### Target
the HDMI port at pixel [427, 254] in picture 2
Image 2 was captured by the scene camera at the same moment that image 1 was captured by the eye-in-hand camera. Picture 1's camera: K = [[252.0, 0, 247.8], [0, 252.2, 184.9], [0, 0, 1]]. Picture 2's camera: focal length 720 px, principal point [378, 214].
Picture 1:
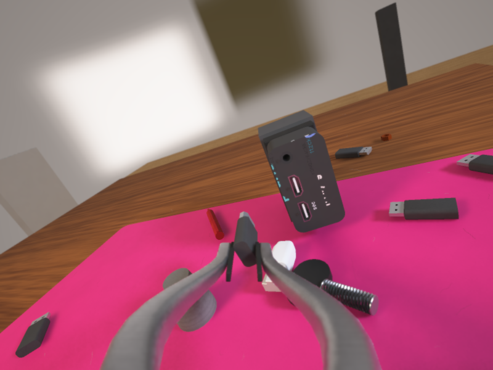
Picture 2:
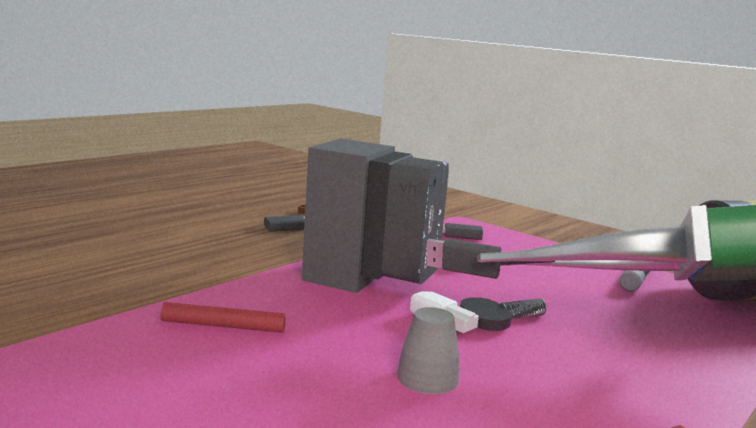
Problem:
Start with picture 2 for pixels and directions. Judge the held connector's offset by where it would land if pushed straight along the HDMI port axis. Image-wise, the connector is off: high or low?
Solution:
High
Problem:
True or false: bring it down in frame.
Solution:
True
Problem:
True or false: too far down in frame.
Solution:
False
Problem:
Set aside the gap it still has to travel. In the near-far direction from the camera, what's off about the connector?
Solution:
It's too near the camera.
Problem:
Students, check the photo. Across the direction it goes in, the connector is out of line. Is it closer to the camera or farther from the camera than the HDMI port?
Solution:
Closer
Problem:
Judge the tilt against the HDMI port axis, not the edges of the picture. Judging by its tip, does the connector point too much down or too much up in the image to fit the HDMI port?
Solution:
down
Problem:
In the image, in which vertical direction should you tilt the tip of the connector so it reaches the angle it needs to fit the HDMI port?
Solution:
Up
